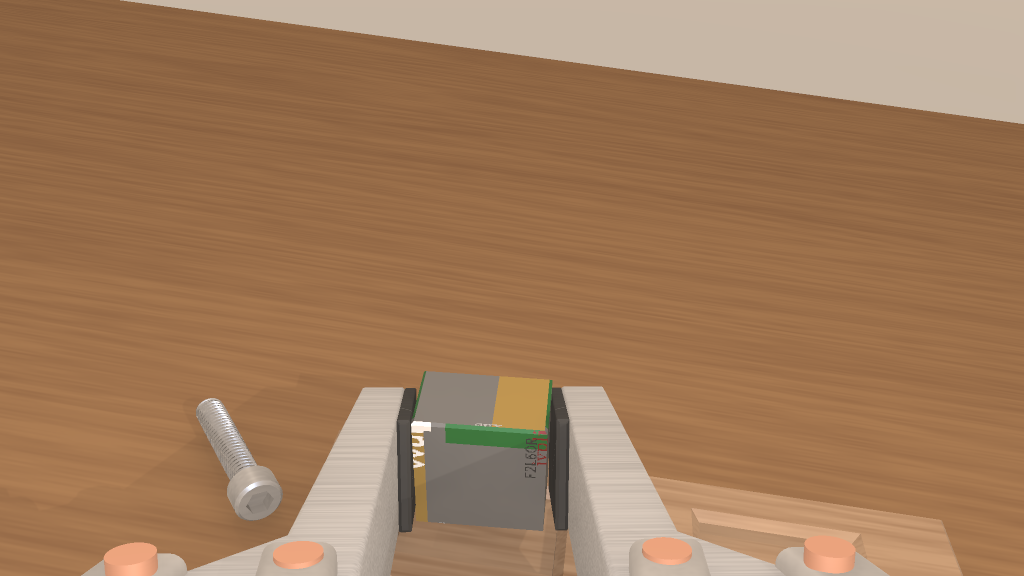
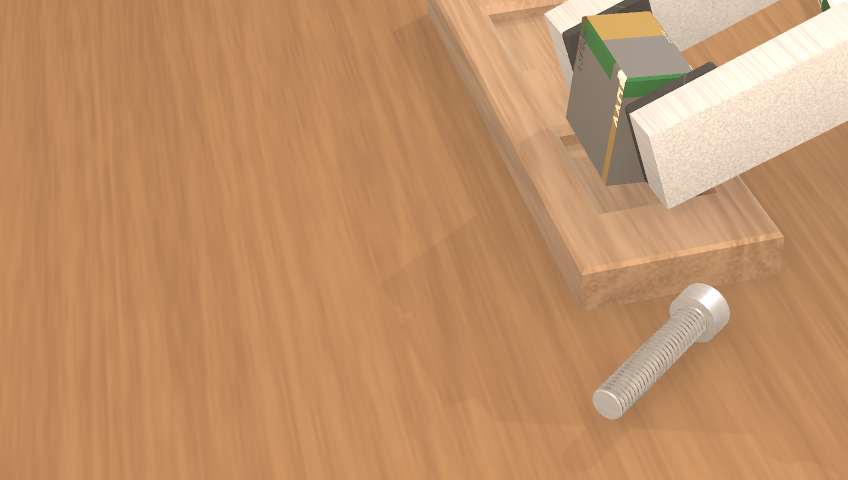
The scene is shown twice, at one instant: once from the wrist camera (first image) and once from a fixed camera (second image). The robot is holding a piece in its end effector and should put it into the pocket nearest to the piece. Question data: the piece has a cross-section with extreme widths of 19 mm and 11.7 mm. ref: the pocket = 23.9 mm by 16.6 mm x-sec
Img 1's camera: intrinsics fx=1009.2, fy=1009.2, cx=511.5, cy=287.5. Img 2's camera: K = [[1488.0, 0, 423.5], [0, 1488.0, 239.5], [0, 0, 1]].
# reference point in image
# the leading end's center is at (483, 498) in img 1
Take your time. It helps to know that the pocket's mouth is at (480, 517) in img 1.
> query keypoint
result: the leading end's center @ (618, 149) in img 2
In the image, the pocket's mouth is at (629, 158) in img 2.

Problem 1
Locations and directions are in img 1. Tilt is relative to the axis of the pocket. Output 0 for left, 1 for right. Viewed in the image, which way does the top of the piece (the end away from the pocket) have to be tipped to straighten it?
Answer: 1

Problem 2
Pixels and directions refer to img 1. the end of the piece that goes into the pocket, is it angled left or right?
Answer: right

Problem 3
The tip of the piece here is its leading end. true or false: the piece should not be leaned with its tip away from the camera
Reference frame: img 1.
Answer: true

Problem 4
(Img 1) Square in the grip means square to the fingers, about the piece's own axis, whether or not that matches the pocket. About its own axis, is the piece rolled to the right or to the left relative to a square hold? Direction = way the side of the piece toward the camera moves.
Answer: Left

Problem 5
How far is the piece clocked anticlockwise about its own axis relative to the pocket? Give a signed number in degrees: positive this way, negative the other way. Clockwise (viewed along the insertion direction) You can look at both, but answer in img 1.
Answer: 2

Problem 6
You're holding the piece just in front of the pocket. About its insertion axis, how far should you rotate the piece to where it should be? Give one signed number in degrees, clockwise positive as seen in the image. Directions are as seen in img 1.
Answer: +2°

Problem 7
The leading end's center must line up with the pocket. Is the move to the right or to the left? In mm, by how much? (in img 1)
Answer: 0.2 mm left

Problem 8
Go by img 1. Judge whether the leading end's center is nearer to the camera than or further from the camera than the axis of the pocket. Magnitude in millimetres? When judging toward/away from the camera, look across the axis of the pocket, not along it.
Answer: 2.0 mm further

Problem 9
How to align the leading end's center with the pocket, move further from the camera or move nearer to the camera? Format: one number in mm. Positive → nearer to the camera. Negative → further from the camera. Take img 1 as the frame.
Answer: 2.0
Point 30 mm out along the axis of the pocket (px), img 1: (498, 352)
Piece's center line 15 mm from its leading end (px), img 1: (483, 426)
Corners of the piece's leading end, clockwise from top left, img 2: (568, 121), (629, 115), (670, 179), (606, 185)
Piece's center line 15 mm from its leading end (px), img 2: (633, 71)
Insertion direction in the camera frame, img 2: [0.05, 0.80, 0.59]
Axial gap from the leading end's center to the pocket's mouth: 2.1 mm
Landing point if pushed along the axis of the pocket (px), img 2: (618, 160)
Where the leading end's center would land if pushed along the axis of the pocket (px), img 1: (482, 509)

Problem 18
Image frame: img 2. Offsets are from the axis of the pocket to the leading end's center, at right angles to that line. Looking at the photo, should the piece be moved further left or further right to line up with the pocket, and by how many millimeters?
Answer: Further right, 1.9 mm

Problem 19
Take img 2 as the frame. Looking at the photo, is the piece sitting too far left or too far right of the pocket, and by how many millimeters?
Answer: Too far left, 1.9 mm
